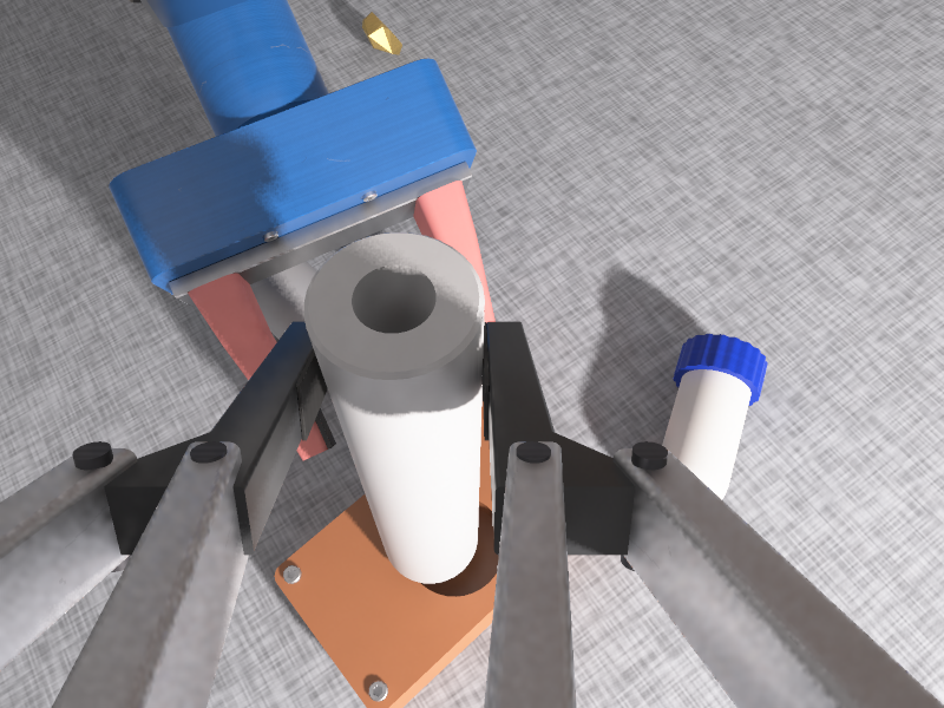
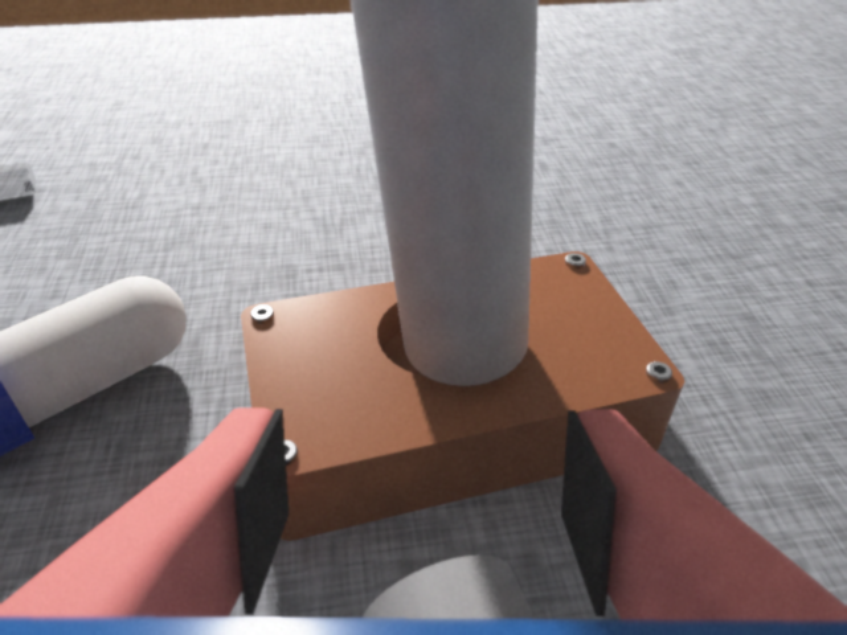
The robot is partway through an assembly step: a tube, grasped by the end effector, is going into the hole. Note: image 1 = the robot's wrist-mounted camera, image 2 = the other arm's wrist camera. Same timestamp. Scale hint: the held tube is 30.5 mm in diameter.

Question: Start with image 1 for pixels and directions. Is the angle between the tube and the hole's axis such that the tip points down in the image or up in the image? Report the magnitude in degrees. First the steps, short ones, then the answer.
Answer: Tip at [430, 535]
50 mm back along its center line: [421, 478]
If it were straight, that would be at [408, 491]
The difference has a component of 13.7 px up in the image
At about 3.7 px/mm, that's 13.7 / 3.7 = 3.7 mm
Its rear end leans asin(3.7 / 50) = 4° that way, so its tip points down in the image
Answer: Down, 4°
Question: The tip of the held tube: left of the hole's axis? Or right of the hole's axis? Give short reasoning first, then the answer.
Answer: Tip at [430, 535], hole at [455, 544]
Gap along the axis ≈ 2.8 mm
Pushed straight in, it lands at [431, 537]
Its miss has a component of 23.3 px left
Scale that way ≈ 3.05 px/mm
Offset = 23.3 / 3.05 = 7.6 mm
Answer: Left
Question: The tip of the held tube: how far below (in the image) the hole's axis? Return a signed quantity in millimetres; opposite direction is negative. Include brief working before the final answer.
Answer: Tip at [430, 535], hole at [455, 544]
Gap along the axis ≈ 2.8 mm
Pushed straight in, it lands at [431, 537]
Its miss has a component of 7.2 px up in the image
Scale that way ≈ 3.09 px/mm
Offset = 7.2 / 3.09 = 2.3 mm
Answer: -2.3
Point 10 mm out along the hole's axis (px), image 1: [452, 537]
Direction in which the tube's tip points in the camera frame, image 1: [0.00, 0.52, 0.86]
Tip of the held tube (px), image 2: [465, 338]
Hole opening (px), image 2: [441, 331]
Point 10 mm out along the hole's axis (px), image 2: [442, 301]
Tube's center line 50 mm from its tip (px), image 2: [454, 157]
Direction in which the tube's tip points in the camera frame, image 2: [0.09, 0.72, 0.69]
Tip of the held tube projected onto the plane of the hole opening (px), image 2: [465, 346]
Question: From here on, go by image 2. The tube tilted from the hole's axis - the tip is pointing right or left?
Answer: Right
